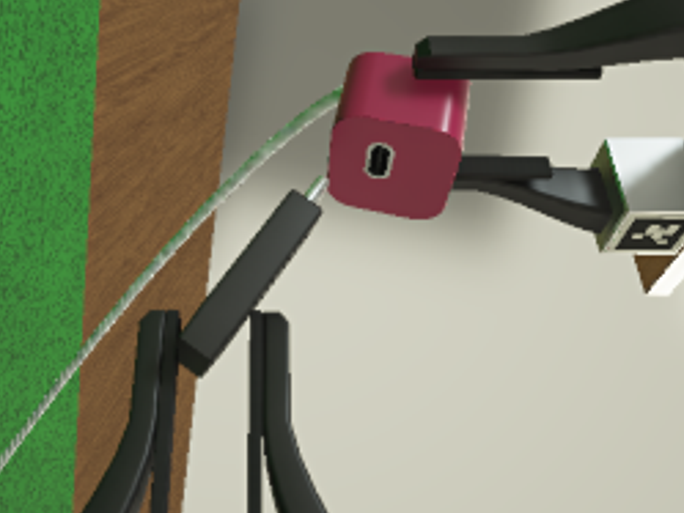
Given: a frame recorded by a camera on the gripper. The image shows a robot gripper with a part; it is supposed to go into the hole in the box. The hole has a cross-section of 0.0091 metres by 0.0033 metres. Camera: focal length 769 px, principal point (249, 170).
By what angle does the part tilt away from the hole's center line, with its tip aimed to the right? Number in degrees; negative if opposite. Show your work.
Tip at (320, 186)
30 mm back along its center line: (225, 311)
If it were straight, that would be at (281, 335)
The difference has a component of 60.7 px to the left
At about 6.2 px/mm, that's 60.7 / 6.2 = 9.8 mm
Its rear end leans asin(9.8 / 30) = 19° that way, so its tip points to the right
Final answer: 19
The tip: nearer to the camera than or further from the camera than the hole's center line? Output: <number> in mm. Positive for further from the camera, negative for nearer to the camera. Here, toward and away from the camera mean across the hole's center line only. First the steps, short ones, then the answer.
Tip at (320, 186), hole at (379, 161)
Gap along the axis ≈ 6.4 mm
Pushed straight in, it lands at (327, 159)
Its miss has a component of 10.0 px further from the camera
Scale that way ≈ 3.3 px/mm
Offset = 10.0 / 3.3 = 3.0 mm
Final answer: 3.0
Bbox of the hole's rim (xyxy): [368, 145, 389, 176]
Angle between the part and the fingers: 33°
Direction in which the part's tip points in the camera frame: [0.56, -0.67, 0.50]
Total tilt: 19°
